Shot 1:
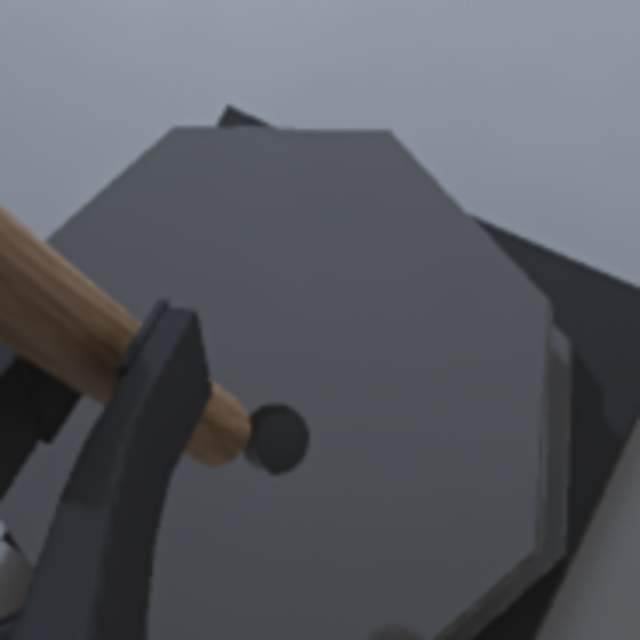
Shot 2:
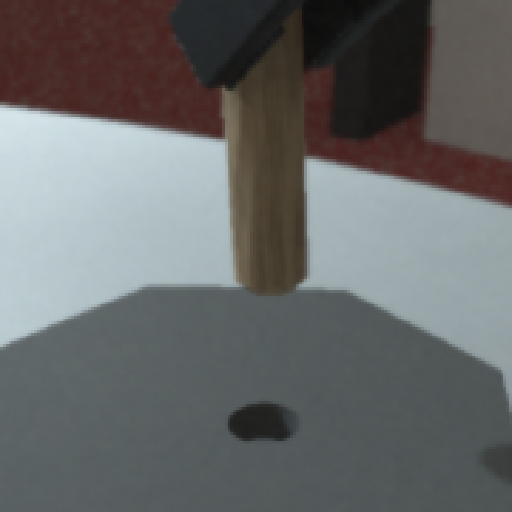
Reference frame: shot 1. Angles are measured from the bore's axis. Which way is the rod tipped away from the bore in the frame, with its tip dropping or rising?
dropping

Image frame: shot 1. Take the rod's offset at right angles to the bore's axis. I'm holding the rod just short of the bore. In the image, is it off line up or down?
down
